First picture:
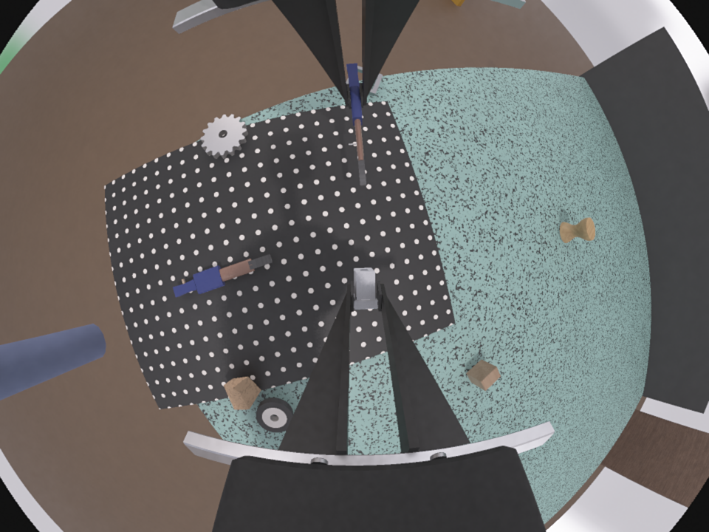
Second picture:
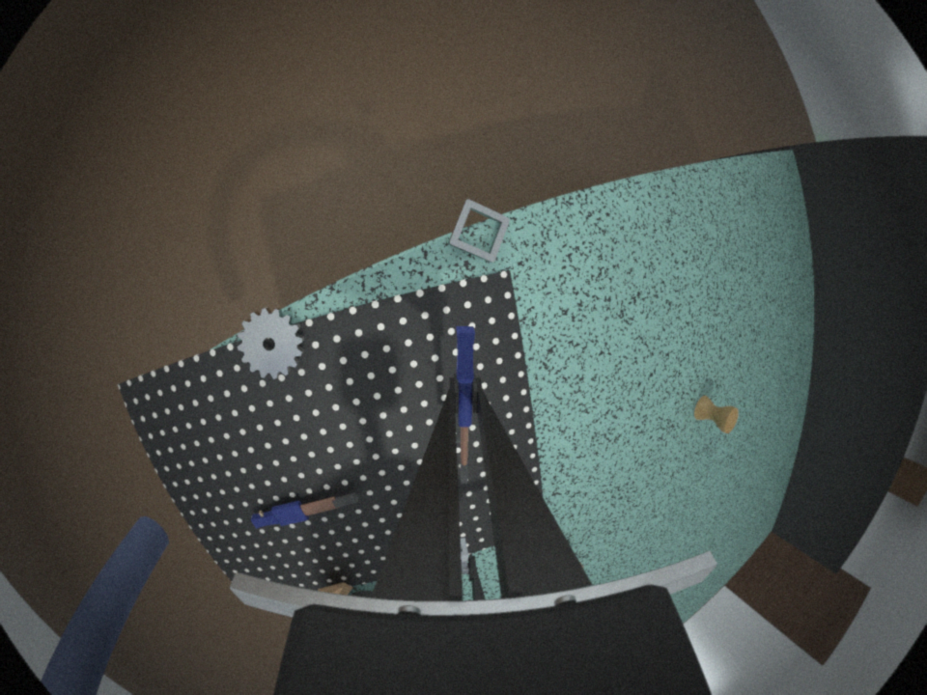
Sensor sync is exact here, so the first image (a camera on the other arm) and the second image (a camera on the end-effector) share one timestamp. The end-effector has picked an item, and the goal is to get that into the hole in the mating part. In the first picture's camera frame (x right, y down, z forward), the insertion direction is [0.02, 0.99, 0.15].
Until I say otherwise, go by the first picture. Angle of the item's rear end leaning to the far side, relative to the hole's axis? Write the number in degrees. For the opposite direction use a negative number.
-3
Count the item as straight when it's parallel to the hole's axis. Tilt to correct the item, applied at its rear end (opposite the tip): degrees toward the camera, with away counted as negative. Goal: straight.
-3°
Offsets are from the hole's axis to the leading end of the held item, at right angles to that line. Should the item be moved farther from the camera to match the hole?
No
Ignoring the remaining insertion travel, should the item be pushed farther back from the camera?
No.
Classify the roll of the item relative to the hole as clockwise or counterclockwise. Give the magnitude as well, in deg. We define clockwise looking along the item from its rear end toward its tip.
Hard to tell from this view: somewhere between 30° clockwise and 1° clockwise. I'd look again from closer, or from another side.
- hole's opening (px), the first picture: [364, 269]
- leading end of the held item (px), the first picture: [363, 185]
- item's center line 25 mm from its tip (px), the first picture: [360, 150]
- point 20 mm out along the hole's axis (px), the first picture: [363, 239]
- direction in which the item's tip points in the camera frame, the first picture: [0.08, 0.98, 0.19]
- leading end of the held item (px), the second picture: [463, 479]
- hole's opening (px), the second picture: [458, 547]
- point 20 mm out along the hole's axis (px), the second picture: [459, 529]
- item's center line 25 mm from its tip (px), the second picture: [464, 448]
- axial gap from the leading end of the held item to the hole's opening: 57 mm
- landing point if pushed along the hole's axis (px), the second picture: [458, 535]
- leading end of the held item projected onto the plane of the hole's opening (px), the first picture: [365, 267]
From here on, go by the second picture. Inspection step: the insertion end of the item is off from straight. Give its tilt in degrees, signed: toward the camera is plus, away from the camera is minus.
-3°
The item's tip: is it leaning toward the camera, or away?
away
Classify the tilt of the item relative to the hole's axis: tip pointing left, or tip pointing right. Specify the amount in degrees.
3° right
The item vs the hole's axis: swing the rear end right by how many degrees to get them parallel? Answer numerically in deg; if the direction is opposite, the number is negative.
3
